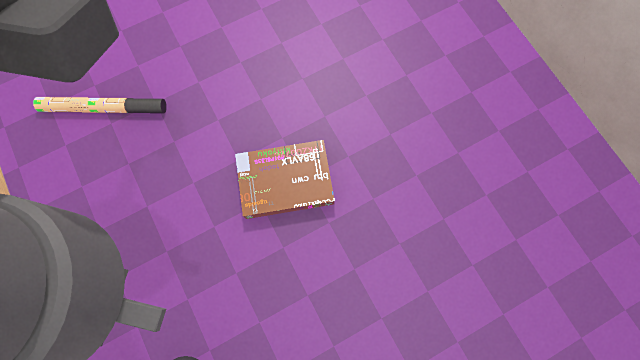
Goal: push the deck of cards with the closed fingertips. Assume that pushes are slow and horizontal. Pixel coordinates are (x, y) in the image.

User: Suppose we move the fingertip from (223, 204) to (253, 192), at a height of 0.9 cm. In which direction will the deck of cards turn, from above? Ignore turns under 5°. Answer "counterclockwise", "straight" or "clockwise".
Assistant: straight
